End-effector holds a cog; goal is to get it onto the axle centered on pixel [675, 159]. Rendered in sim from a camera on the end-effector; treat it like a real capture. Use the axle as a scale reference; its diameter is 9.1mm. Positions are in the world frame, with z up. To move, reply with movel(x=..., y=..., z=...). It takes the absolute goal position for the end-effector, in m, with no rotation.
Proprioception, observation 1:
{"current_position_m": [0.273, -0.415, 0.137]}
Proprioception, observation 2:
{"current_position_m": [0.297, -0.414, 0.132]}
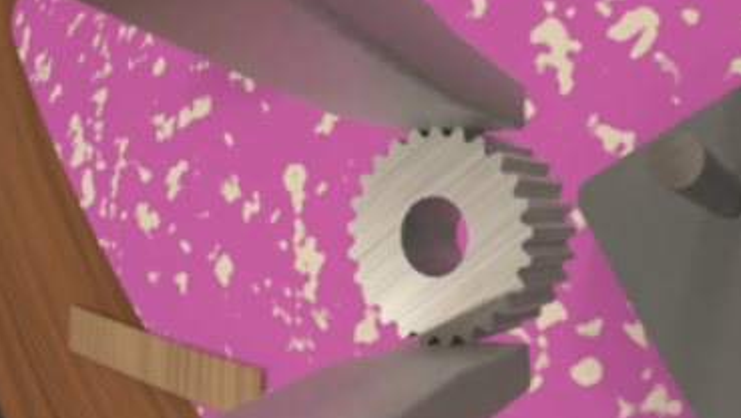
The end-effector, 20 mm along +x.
movel(x=0.317, y=-0.414, z=0.132)
